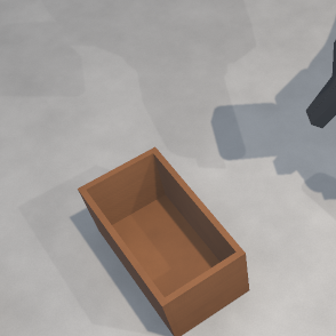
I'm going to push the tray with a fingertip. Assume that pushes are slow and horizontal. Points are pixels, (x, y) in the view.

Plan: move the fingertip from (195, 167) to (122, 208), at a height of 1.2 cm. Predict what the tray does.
It slides, and turns counterclockwise by about 30° (seen from above).
